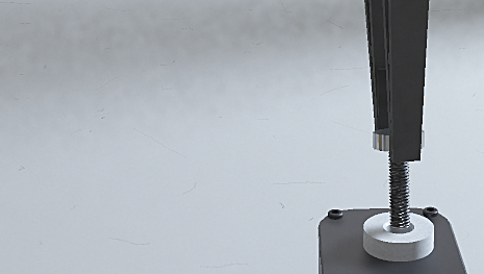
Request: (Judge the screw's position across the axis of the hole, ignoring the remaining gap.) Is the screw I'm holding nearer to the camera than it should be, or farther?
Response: It's nearer than it should be.
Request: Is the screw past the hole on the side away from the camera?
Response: No
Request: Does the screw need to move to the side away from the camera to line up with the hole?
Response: Yes
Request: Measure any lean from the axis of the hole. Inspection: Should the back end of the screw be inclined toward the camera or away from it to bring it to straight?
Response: The back end should be inclined 12.3° toward the camera.
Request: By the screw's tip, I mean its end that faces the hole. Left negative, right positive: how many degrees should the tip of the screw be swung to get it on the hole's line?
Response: -2.3°
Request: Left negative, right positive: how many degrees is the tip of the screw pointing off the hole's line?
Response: 2.3°
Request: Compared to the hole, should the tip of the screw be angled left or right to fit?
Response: Left.
